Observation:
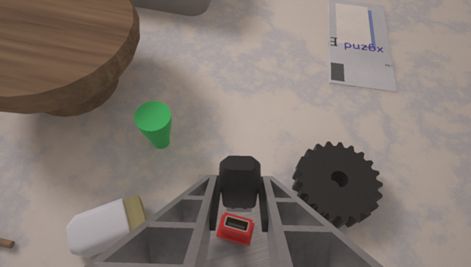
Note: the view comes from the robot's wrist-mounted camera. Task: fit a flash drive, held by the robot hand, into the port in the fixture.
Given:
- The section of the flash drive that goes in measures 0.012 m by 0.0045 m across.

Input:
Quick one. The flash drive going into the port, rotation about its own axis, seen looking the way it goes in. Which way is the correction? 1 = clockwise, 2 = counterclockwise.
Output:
1
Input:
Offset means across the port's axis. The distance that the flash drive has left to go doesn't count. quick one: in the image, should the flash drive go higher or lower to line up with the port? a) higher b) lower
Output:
b
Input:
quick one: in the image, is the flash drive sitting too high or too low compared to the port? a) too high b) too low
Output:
a
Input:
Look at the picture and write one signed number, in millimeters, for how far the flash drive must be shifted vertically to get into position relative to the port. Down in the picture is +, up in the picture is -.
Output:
+0.9 mm
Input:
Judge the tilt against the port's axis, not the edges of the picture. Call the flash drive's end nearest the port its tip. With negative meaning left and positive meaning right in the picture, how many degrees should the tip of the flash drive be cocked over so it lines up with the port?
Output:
-2.7°
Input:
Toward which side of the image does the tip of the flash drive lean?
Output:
Right
